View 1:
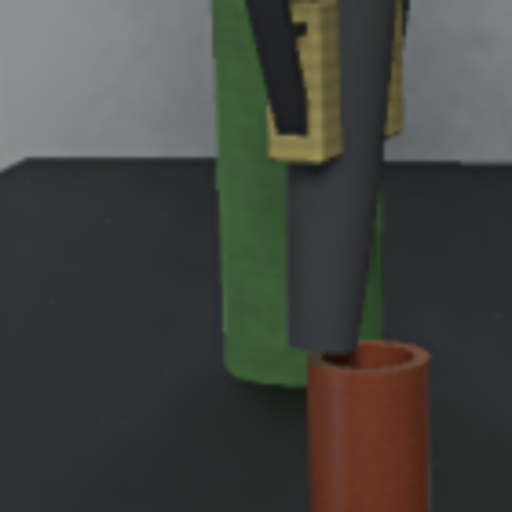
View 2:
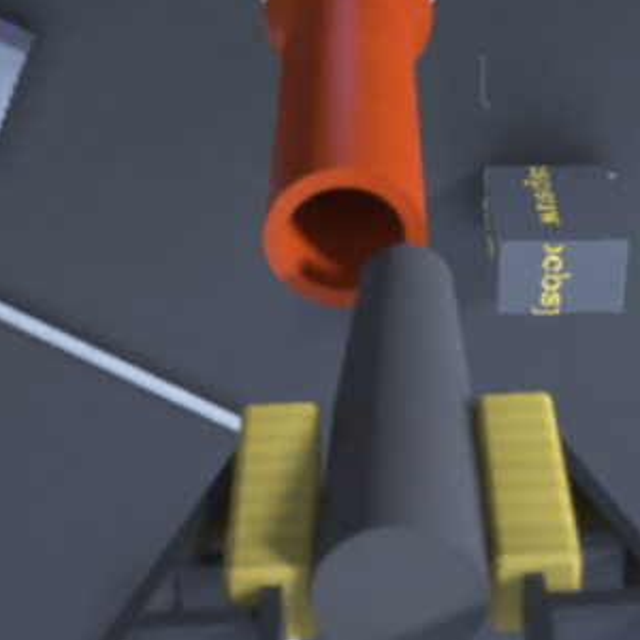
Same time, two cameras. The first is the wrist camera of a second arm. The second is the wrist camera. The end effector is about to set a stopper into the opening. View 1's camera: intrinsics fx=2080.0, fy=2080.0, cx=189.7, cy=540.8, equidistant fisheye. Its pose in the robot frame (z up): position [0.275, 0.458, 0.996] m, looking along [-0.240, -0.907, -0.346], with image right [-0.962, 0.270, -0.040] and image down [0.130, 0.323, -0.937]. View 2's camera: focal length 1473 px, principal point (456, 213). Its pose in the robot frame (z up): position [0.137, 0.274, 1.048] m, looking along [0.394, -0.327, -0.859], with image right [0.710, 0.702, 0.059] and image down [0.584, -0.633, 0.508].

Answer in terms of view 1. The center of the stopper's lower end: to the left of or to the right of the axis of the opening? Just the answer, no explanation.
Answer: left
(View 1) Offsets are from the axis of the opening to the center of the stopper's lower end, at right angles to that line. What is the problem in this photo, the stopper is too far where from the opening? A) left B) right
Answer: A
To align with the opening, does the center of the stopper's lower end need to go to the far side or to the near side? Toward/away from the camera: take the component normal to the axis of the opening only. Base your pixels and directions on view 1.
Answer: far side
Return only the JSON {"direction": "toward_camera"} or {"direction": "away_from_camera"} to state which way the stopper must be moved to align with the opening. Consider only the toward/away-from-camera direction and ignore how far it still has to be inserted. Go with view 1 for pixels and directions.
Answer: {"direction": "away_from_camera"}
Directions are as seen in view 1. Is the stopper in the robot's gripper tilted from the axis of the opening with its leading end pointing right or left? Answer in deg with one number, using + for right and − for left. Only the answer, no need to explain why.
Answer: -5
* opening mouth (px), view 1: (367, 356)
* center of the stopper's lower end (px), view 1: (322, 343)
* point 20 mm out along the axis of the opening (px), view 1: (365, 201)
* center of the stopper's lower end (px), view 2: (405, 284)
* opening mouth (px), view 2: (345, 239)
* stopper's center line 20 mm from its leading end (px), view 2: (403, 398)
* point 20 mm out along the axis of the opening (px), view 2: (344, 363)
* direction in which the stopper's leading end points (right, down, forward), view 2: [-0.02, -0.43, 0.90]
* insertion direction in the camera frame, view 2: [-0.06, -0.51, 0.86]
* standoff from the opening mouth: 2.7 mm
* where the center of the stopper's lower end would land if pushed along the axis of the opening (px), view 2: (404, 269)
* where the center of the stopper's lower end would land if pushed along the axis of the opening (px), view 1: (322, 364)
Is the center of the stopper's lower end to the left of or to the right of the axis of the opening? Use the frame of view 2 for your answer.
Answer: right
